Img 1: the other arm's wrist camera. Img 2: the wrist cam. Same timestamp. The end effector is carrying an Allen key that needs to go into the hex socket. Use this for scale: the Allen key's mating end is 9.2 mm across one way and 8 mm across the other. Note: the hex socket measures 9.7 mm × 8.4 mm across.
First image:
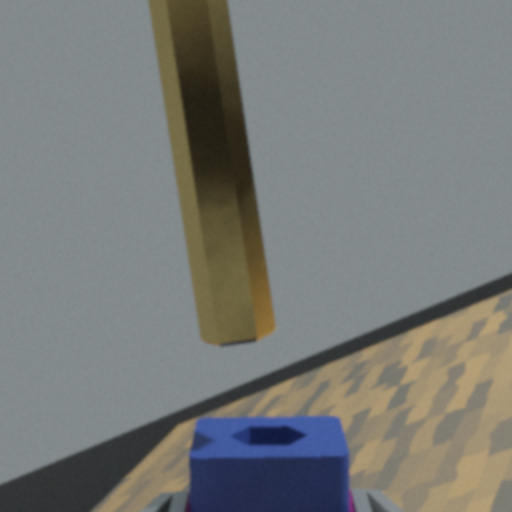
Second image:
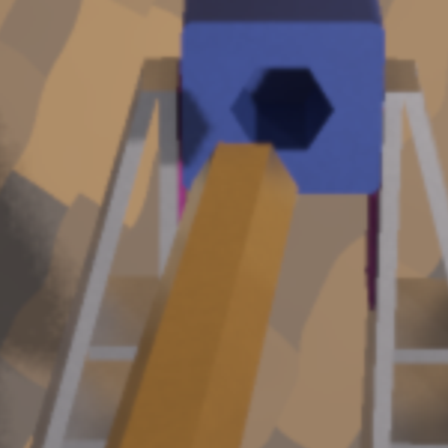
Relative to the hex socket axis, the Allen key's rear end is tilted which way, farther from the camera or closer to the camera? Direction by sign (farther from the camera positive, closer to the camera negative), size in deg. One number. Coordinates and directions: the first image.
-0.8
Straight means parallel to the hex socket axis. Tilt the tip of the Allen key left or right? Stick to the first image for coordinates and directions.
Left
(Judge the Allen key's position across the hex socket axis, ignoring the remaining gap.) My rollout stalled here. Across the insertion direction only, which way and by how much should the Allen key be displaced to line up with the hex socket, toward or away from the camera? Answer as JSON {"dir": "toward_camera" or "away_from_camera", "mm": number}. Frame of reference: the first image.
{"dir": "away_from_camera", "mm": 1.3}
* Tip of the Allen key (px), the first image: [239, 338]
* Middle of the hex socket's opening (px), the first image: [268, 435]
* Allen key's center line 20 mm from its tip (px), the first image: [214, 175]
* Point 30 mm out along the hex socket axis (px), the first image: [264, 192]
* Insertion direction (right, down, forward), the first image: [0.02, 1.00, 0.09]
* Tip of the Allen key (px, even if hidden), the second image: [245, 182]
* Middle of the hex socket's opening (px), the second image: [282, 109]
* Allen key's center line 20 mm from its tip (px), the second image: [213, 299]
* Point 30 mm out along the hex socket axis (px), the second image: [290, 266]
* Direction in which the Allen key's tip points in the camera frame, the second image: [0.15, -0.35, 0.92]
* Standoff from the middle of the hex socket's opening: 12.4 mm
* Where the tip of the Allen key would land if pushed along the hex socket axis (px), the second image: [245, 122]
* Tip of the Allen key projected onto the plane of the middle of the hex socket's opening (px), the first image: [241, 439]
